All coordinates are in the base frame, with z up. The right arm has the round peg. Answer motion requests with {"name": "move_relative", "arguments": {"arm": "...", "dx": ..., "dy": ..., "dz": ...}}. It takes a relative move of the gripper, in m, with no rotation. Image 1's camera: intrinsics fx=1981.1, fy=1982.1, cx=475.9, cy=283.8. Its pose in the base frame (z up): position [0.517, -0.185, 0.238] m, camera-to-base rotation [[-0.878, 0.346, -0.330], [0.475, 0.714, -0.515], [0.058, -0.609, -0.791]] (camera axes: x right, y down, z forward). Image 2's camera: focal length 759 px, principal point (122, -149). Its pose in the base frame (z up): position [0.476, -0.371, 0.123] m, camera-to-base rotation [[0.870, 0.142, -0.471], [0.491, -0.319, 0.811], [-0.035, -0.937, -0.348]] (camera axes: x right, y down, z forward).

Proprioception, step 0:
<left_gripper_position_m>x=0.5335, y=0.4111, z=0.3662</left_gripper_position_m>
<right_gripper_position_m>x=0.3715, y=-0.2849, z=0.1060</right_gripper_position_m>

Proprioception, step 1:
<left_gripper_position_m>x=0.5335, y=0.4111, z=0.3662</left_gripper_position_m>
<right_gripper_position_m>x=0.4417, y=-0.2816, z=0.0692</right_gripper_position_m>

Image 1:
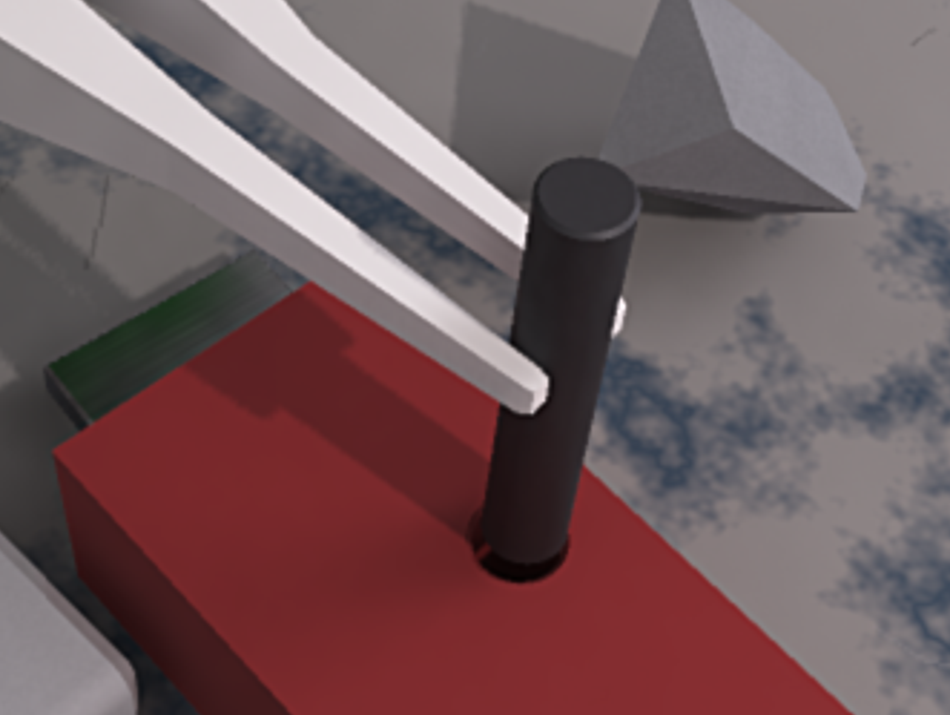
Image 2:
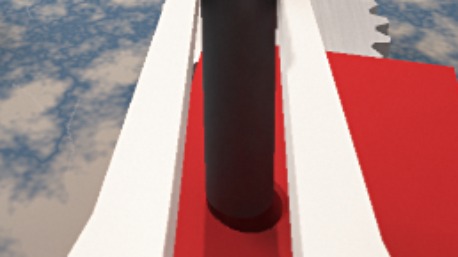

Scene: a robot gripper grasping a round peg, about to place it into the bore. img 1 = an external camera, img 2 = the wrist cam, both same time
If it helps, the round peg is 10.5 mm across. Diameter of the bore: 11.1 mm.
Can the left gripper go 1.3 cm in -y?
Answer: {"name": "move_relative", "arguments": {"arm": "left", "dx": 0.0000, "dy": -0.0130, "dz": 0.0000}}
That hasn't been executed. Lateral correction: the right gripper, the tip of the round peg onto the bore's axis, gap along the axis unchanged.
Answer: {"name": "move_relative", "arguments": {"arm": "right", "dx": 0.0011, "dy": 0.0004, "dz": 0.0000}}
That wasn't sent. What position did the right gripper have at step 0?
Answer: x=0.3715, y=-0.2849, z=0.1060
